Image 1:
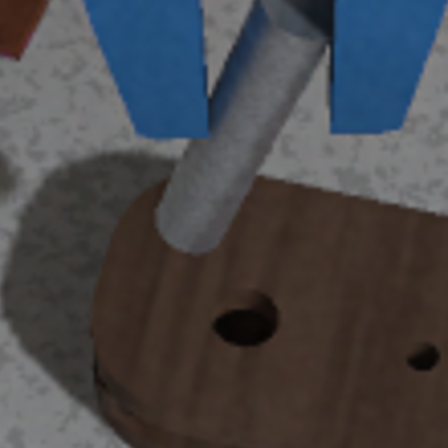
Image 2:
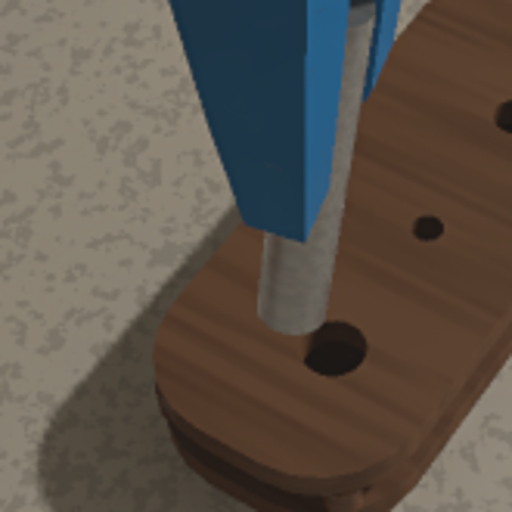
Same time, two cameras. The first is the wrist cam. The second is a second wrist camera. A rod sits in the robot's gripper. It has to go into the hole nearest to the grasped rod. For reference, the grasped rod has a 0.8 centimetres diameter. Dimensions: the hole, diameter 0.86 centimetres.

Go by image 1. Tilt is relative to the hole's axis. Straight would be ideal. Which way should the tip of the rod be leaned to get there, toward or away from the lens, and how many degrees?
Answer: Toward the lens, 4°
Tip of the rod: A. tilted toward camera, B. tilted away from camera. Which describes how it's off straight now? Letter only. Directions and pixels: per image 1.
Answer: B
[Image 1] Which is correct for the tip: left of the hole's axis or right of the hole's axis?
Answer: Left
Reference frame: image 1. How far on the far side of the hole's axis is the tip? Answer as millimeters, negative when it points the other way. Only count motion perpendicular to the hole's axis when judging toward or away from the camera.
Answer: 1
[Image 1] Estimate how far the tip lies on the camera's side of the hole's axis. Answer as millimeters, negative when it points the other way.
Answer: -1
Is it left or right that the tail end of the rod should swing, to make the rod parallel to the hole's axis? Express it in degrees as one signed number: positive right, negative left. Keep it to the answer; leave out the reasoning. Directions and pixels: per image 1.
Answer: -14
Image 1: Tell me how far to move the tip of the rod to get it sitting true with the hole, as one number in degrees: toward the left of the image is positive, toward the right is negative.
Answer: -14°
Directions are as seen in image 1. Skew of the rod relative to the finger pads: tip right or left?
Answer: Left
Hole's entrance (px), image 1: [244, 317]
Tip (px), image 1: [190, 222]
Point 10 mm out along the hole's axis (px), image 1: [249, 269]
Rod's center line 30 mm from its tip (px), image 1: [273, 58]
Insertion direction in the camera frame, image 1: [-0.06, 0.38, 0.92]
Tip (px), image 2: [291, 310]
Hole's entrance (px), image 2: [333, 348]
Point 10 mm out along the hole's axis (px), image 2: [330, 299]
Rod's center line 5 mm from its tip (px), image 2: [296, 276]
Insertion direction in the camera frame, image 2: [0.06, 0.42, 0.91]
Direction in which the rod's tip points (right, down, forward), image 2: [-0.11, 0.58, 0.80]
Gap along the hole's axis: 16 mm
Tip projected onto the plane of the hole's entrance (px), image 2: [299, 389]
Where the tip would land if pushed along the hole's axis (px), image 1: [187, 303]
